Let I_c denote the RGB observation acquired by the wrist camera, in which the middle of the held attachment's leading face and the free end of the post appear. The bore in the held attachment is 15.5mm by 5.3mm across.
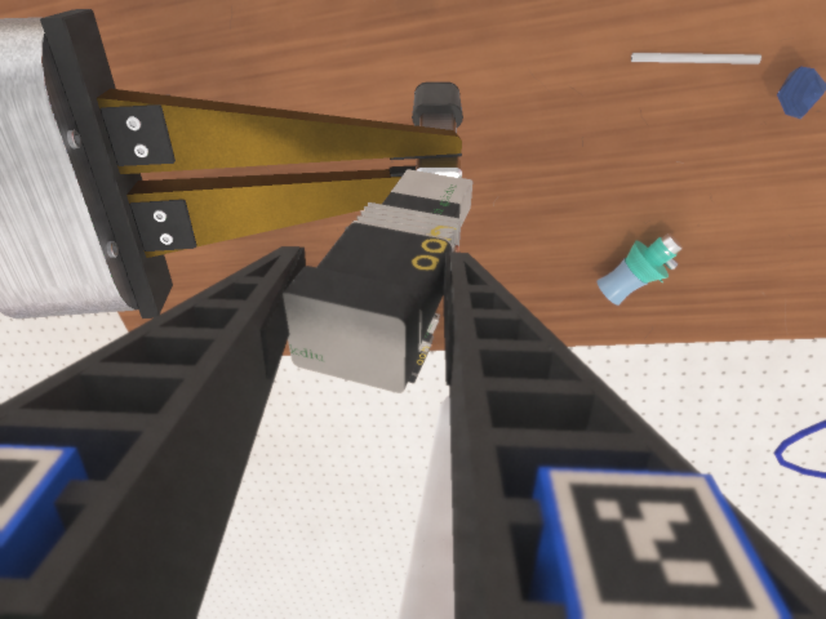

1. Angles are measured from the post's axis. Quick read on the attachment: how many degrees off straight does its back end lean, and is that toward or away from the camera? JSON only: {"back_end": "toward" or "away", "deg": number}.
{"back_end": "away", "deg": 6}

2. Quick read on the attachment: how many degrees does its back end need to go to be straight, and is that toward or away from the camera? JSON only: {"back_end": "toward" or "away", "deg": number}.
{"back_end": "toward", "deg": 6}

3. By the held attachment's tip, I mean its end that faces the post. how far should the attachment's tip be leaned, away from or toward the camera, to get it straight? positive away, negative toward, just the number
+6°

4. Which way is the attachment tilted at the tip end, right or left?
Right

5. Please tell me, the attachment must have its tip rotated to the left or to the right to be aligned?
To the left.

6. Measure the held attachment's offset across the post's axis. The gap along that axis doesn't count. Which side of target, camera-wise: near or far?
Near.

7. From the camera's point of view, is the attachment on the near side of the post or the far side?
The near side.

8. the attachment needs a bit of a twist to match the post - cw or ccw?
ccw

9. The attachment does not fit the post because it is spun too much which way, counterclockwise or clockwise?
clockwise

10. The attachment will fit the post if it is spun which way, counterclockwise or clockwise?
counterclockwise
